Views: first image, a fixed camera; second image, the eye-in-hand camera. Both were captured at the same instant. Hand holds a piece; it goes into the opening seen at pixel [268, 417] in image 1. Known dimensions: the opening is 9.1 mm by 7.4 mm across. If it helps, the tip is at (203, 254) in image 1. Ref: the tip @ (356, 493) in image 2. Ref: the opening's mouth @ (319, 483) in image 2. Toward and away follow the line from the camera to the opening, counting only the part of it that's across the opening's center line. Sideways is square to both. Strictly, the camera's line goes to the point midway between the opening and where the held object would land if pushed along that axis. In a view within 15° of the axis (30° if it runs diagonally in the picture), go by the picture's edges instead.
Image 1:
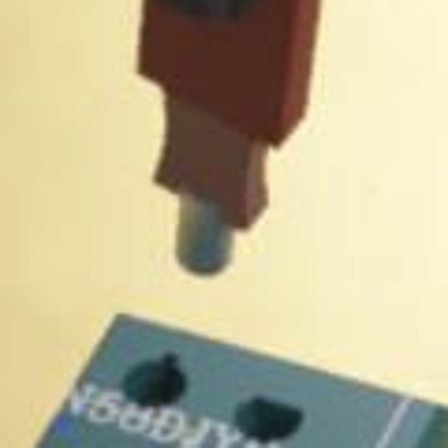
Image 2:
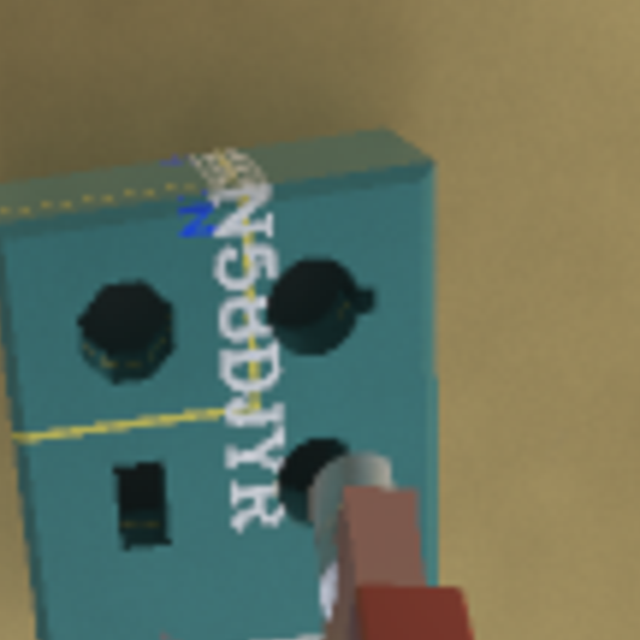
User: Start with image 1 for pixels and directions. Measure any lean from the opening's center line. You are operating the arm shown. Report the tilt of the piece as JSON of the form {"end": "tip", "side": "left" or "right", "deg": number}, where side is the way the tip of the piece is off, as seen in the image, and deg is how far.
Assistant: {"end": "tip", "side": "left", "deg": 7}
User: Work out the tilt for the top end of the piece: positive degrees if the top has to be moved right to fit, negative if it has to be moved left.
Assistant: -7°
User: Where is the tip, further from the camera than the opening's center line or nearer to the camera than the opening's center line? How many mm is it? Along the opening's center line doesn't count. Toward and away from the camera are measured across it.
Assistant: Further, 3 mm
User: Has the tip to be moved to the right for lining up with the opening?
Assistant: Yes
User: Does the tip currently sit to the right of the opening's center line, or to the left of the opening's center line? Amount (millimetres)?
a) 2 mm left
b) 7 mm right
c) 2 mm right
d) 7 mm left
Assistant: d
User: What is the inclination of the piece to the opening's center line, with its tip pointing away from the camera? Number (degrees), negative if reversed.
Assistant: +9
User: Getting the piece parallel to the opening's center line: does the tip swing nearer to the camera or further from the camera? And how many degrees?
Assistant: Nearer, 9 degrees
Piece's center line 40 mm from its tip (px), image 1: (223, 72)
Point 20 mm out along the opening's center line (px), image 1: (259, 318)
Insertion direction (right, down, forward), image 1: [0.03, 0.61, 0.79]
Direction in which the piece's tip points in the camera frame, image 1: [-0.11, 0.48, 0.87]
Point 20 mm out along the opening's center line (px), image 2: (347, 541)
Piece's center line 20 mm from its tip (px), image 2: (372, 610)
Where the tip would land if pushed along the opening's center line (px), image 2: (312, 411)
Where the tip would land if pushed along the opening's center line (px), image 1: (218, 405)
